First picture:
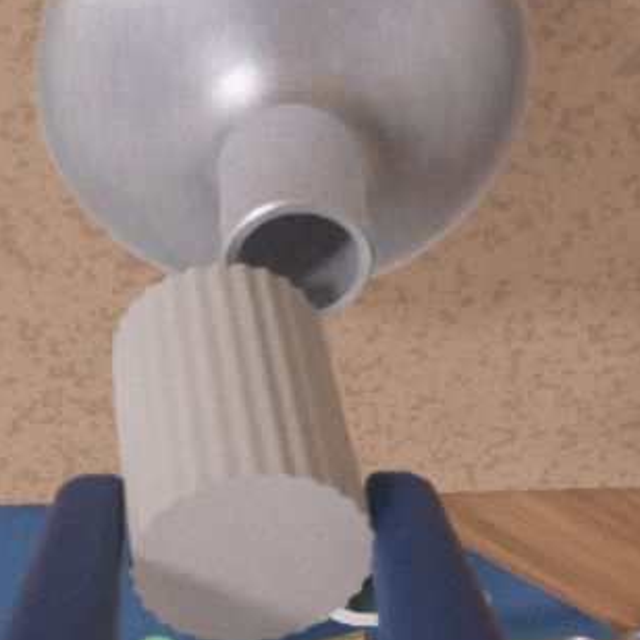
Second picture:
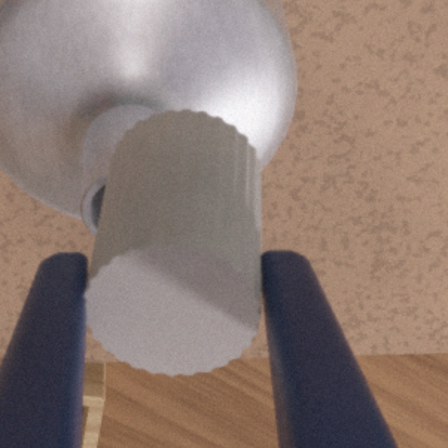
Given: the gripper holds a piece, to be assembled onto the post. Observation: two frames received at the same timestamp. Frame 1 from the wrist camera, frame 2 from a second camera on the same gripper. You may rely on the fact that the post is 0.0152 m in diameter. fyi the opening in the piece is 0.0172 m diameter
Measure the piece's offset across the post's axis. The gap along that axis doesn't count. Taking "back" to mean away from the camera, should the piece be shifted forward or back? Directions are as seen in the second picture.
back
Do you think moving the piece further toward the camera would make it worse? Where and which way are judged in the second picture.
Yes
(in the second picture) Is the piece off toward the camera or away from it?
toward
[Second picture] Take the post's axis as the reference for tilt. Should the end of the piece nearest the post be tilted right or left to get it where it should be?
left
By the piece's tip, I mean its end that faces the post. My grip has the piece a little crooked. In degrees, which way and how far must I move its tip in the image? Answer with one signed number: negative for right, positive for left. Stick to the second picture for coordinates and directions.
5°
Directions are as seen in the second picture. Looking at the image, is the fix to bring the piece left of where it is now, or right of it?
The fix is to bring it left.
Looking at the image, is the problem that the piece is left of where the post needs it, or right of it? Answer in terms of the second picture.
It's right of it.
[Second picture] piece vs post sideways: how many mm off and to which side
8.2 mm, right
